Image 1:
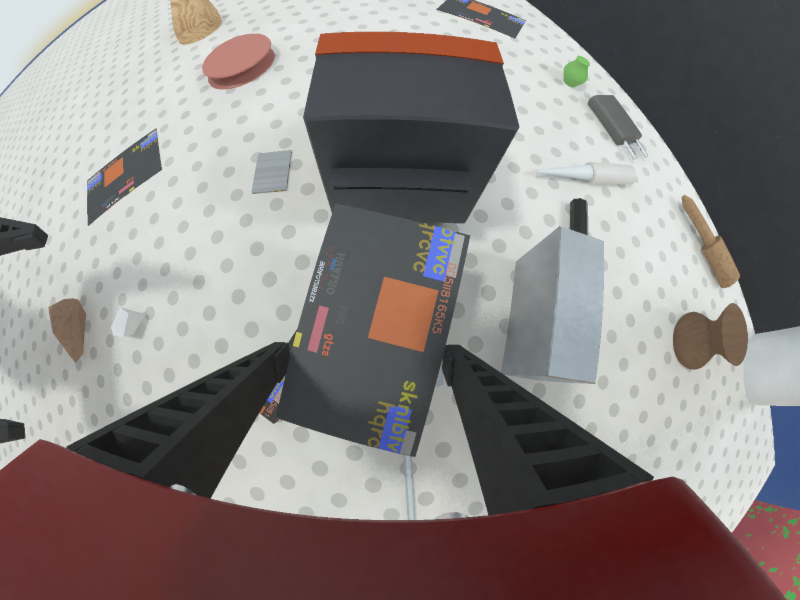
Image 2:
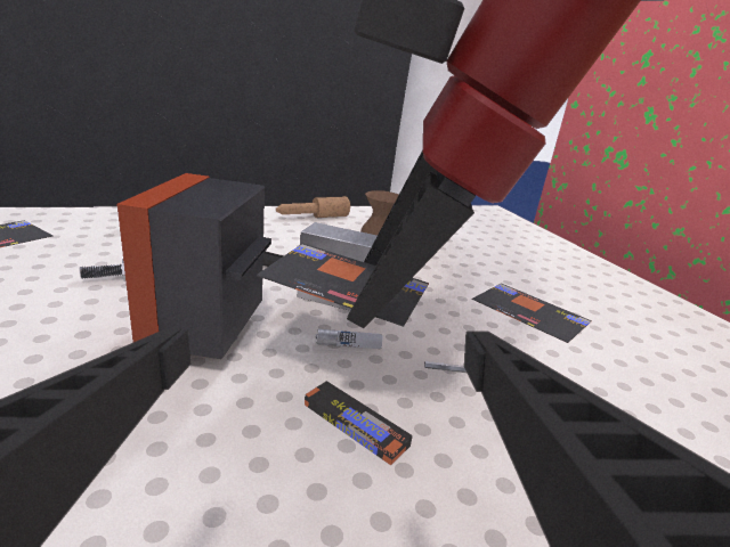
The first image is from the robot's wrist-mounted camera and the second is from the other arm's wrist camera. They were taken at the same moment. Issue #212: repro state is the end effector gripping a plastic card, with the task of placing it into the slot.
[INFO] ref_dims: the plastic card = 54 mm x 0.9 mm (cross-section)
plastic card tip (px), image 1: (402, 218)
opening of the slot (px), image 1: (401, 188)
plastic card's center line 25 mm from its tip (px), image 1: (385, 279)
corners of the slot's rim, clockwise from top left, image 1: (336, 187), (466, 190), (465, 192), (336, 189)
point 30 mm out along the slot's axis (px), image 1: (402, 257)
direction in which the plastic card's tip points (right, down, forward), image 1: [0.25, -0.96, 0.12]
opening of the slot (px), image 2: (257, 257)
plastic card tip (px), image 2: (281, 258)
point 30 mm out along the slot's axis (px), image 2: (306, 264)
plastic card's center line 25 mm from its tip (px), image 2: (318, 270)
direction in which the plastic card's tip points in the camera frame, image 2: [-0.92, -0.30, 0.25]
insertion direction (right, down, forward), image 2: [-0.99, -0.15, 0.05]
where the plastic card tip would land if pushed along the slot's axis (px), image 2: (257, 254)
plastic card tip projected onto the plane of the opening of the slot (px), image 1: (402, 186)

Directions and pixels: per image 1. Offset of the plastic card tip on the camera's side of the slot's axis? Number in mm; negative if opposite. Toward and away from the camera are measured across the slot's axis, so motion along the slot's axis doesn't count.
2.0

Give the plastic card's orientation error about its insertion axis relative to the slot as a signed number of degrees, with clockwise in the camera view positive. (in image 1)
-2°

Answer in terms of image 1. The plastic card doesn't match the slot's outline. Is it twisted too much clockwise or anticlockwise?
anticlockwise

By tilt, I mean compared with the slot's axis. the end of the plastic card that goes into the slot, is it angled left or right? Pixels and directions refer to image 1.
right

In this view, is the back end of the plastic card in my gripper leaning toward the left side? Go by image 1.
Yes

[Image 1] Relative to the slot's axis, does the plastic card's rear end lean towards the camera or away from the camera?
away
